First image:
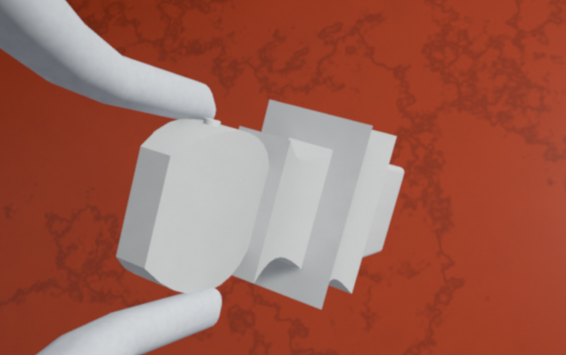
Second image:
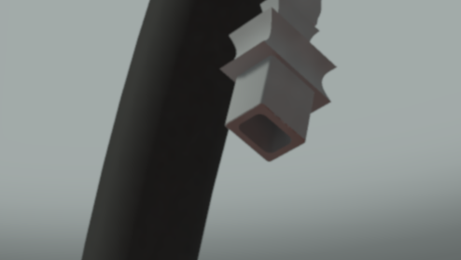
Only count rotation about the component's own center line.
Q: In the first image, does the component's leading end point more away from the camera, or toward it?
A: Away

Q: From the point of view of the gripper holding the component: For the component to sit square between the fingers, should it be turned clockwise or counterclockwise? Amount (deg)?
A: 17.9° counterclockwise

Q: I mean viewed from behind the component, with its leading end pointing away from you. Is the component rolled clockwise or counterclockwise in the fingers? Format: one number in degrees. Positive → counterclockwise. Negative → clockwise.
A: -17.9

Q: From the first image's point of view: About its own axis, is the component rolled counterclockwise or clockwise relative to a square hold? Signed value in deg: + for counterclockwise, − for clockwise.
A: -17.9

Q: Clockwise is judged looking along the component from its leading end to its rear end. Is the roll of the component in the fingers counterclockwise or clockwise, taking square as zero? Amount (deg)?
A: 17.9° counterclockwise

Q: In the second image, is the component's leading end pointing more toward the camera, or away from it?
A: Toward
